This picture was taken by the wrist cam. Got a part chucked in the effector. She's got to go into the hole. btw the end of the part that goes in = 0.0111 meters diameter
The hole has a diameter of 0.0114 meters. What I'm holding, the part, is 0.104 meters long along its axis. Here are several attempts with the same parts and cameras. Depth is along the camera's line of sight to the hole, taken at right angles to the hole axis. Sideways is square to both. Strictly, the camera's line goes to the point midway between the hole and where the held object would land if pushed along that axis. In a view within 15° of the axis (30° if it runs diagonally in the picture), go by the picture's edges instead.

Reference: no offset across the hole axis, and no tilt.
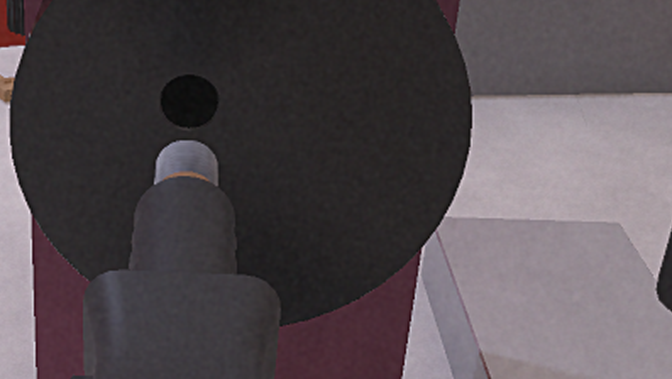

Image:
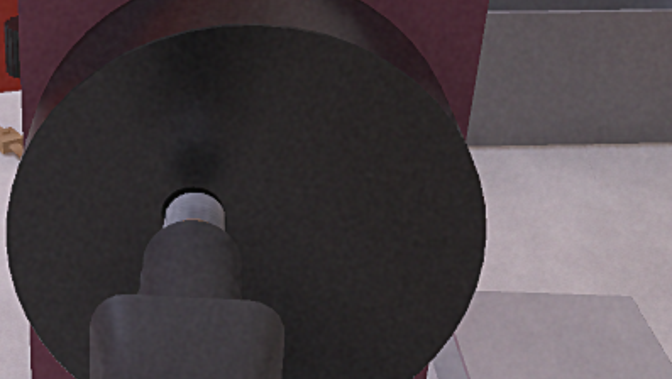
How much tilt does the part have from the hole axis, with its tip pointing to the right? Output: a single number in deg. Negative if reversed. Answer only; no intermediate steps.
1
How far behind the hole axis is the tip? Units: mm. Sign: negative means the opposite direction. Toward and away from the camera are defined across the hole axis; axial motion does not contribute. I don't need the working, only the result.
-4.9
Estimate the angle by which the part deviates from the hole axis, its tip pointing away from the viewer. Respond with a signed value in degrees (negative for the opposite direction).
6
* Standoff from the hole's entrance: 11.0 mm

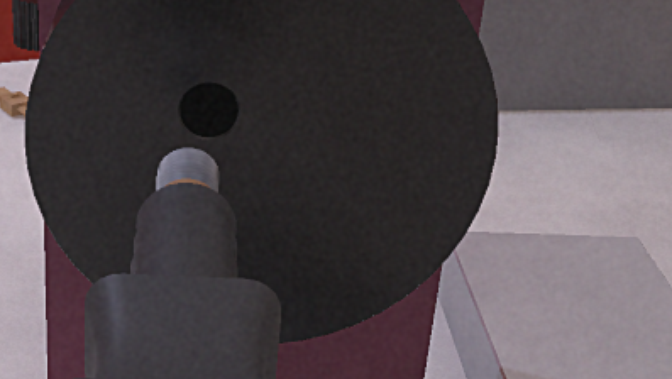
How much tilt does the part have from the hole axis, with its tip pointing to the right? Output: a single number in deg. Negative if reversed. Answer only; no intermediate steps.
0
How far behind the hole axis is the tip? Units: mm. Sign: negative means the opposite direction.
2.5
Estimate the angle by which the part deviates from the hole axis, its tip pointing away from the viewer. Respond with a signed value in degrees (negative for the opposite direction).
0
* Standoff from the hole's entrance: 23.5 mm

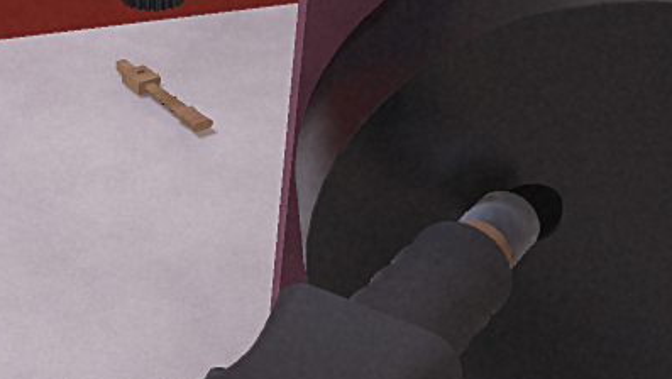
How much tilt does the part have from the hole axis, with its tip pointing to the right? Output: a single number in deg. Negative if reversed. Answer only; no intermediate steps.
27
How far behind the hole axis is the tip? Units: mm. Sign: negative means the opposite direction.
-3.2
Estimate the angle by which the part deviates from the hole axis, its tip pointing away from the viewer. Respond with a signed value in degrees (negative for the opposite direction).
20
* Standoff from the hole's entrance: 4.3 mm

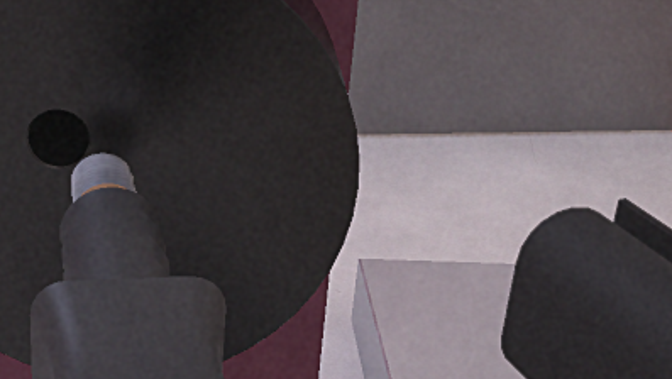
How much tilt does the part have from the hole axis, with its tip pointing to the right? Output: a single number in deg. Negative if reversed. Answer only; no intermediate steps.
-8
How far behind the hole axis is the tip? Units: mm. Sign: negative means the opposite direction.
0.9
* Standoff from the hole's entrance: 11.0 mm

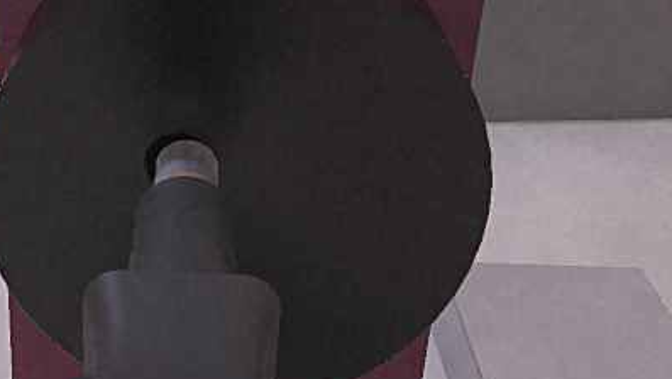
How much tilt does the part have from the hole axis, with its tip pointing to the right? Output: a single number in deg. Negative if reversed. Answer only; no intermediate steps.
0
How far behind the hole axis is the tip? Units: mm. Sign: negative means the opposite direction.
-0.1
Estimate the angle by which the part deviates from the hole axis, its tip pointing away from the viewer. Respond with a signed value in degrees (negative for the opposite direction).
0
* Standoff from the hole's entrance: 1.4 mm

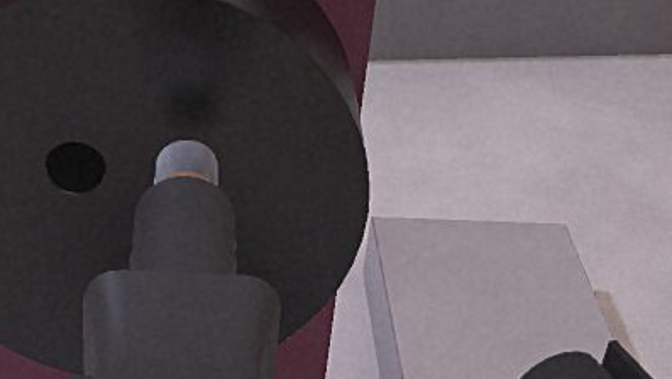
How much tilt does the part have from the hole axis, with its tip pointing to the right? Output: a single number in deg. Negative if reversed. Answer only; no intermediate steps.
0
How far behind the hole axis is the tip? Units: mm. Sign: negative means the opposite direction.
-10.8
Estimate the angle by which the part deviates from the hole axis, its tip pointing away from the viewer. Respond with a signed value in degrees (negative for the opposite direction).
6
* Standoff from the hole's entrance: 11.2 mm

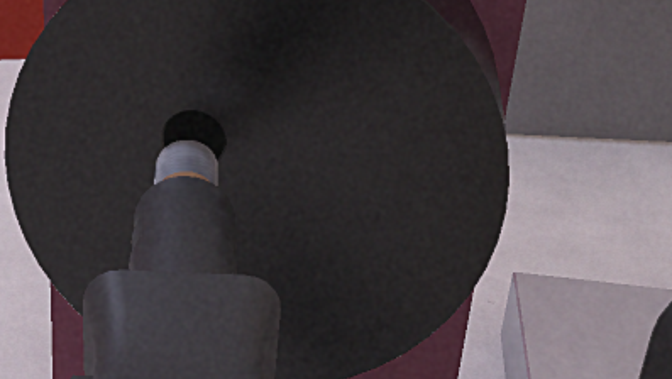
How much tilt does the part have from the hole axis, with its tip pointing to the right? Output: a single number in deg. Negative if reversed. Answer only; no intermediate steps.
-9
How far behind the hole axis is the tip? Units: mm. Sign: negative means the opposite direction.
1.7
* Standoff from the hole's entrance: 7.4 mm
